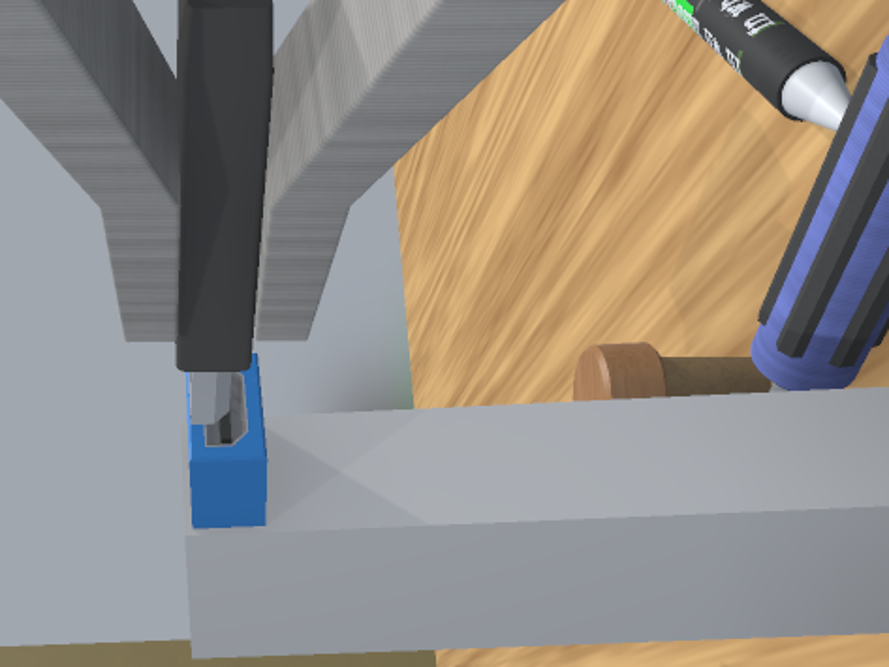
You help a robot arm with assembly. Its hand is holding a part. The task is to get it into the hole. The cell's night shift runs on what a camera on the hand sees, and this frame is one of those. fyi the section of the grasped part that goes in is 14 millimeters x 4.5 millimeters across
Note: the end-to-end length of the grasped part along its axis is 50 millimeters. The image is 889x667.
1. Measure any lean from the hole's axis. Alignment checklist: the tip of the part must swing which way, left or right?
right

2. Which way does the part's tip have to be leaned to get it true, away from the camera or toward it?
Away

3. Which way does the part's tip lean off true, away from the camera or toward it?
Toward

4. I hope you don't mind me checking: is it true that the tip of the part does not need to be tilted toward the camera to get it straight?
Yes

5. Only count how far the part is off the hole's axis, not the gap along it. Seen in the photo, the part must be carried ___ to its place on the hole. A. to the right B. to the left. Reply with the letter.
A

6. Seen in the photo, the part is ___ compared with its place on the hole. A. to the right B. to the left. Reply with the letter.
B

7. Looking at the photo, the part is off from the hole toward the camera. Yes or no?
Yes

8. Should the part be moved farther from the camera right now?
Yes

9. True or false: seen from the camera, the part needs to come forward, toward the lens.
False
